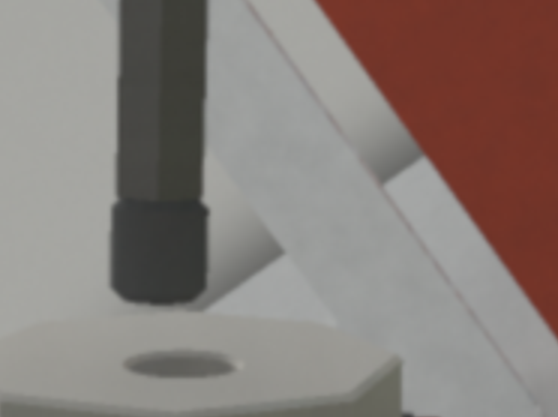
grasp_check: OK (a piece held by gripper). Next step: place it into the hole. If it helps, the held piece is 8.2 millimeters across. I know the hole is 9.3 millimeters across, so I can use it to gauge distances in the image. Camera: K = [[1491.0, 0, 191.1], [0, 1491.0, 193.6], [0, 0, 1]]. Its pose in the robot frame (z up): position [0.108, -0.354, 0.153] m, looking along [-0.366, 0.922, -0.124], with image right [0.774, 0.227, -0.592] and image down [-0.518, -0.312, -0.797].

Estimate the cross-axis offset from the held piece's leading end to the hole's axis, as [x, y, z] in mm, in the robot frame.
[1.6, 0.6, -1.2]
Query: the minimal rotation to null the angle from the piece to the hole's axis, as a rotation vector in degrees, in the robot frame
[1, -1, -1]
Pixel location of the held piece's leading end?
[157, 298]
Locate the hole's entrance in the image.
[182, 363]
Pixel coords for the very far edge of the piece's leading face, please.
[158, 292]
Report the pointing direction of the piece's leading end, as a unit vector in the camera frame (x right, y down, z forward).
[-0.02, 0.99, 0.10]
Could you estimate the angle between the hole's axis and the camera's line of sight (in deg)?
77
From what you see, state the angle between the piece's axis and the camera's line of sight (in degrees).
80
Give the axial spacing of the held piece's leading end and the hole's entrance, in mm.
5.6
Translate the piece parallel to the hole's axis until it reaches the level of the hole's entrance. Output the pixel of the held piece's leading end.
[158, 364]
